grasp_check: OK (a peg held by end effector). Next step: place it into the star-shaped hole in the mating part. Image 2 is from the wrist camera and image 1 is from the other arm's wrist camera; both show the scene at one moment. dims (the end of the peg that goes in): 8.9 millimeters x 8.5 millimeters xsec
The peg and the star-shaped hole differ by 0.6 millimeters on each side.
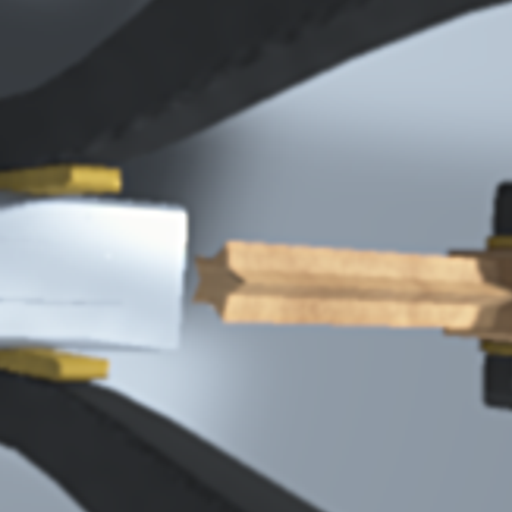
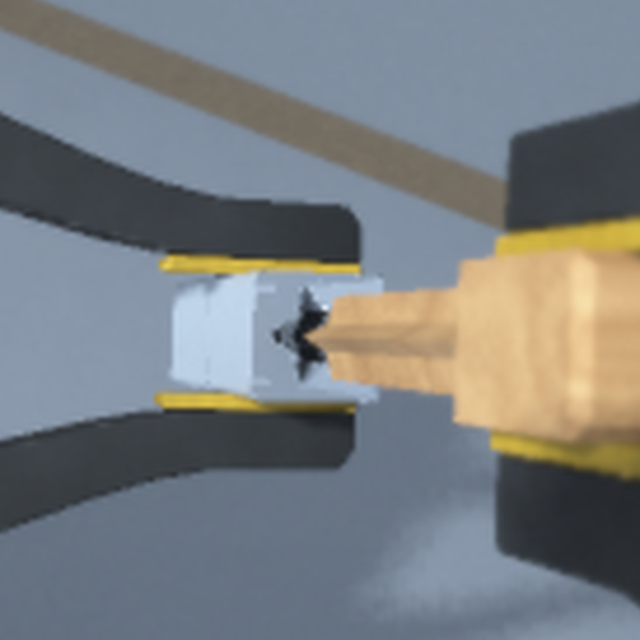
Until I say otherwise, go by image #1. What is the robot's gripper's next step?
It's lined up and straight, so guide it straight in.

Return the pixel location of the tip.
(212, 280)

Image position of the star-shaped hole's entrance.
(132, 276)

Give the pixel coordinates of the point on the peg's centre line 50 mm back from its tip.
(500, 295)

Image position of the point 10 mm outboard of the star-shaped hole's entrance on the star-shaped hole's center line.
(204, 280)

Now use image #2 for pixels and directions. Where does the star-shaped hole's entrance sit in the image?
(318, 337)

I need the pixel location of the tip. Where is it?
(345, 338)

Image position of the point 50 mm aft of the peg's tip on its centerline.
(545, 344)

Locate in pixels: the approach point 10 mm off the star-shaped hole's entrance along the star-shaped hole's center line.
(344, 338)

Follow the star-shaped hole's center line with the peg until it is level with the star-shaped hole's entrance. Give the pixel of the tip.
(316, 337)

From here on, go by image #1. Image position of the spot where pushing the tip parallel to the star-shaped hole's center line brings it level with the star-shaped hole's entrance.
(134, 276)
